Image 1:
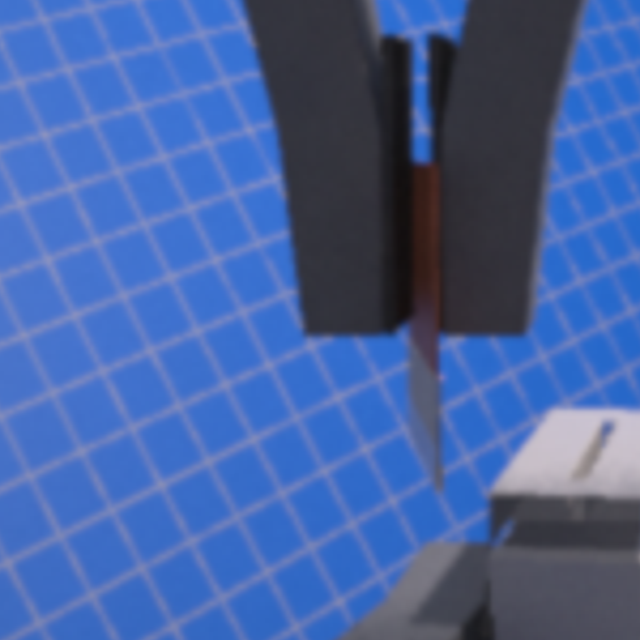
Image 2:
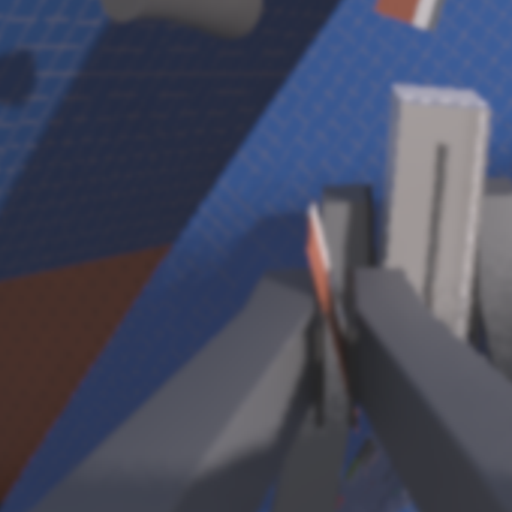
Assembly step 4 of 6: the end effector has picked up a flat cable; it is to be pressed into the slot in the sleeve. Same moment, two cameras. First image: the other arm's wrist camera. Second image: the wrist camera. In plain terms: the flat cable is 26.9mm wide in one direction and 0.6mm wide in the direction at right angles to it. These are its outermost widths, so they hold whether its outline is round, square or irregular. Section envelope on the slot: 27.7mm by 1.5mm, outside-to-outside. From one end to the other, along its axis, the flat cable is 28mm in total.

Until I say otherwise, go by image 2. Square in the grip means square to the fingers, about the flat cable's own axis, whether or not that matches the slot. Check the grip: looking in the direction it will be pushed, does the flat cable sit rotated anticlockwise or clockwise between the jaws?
It sits rotated anticlockwise between the jaws.
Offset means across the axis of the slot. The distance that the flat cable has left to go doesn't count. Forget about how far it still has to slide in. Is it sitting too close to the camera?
No
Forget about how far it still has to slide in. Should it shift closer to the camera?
Yes
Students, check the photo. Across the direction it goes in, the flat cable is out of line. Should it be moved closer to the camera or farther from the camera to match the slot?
Closer
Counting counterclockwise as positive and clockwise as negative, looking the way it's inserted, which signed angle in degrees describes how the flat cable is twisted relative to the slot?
18.1°
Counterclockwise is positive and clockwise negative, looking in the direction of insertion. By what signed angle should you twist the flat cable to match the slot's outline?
-18.1°
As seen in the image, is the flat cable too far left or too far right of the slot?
Too far left
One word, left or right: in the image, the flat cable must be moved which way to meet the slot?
right
